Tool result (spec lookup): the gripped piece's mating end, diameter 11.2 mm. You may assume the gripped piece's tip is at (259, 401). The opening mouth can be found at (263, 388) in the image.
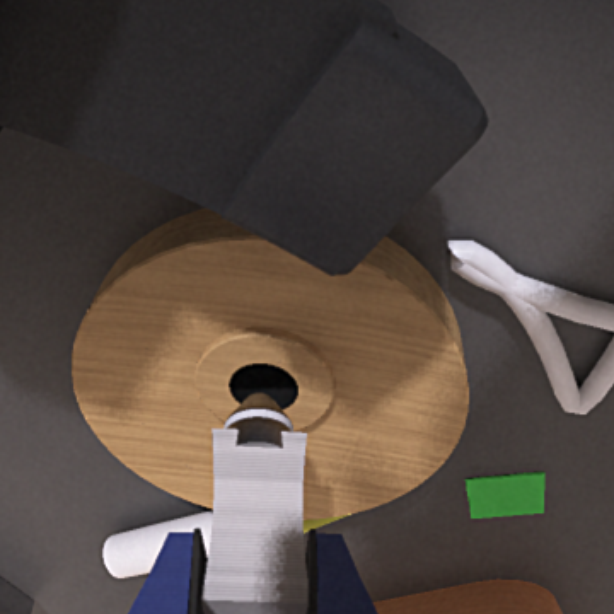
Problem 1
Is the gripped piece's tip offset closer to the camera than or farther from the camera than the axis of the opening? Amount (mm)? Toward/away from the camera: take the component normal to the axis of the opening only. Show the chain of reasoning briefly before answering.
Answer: Tip at (259, 401), opening at (263, 388)
Gap along the axis ≈ 7.9 mm
Pushed straight in, it lands at (264, 370)
Its miss has a component of 18.6 px closer to the camera
Scale that way ≈ 3.96 px/mm
Offset = 18.6 / 3.96 = 4.7 mm
=> Closer, 4.7 mm

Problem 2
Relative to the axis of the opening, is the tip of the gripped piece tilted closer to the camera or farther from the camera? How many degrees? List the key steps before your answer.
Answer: Tip at (259, 401)
30 mm back along its center line: (255, 566)
If it were straight, that would be at (233, 556)
The difference has a component of 8.3 px farther from the camera
At about 3.35 px/mm, that's 8.3 / 3.35 = 2.5 mm
Its back end leans asin(2.5 / 30) = 5° that way, so its tip points closer to the camera
=> Closer, 5°

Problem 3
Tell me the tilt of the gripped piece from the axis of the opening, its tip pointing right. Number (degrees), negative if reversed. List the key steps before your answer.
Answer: Tip at (259, 401)
30 mm back along its center line: (255, 566)
If it were straight, that would be at (233, 556)
The difference has a component of 24.0 px right
At about 7.07 px/mm, that's 24.0 / 7.07 = 3.4 mm
Its back end leans asin(3.4 / 30) = 7° that way, so its tip points left
=> -7
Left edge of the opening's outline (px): (228, 383)
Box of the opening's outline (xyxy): [228, 363, 298, 412]
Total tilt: 8°
